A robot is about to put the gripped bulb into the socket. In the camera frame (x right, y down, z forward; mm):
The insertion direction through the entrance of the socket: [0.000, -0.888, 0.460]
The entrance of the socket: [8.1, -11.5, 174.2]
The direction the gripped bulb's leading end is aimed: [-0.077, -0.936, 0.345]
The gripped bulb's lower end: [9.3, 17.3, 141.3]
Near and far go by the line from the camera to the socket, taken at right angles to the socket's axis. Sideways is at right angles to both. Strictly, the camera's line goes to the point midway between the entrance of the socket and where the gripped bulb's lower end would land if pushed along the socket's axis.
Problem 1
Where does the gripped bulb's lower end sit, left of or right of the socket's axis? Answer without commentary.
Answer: right
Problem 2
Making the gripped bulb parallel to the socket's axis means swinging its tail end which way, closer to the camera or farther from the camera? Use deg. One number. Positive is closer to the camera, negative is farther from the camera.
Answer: 7.4
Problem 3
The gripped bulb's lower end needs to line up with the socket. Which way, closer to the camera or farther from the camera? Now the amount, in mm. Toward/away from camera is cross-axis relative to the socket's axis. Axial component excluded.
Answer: 15.9 mm farther
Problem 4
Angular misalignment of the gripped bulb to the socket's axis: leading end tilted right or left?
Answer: left
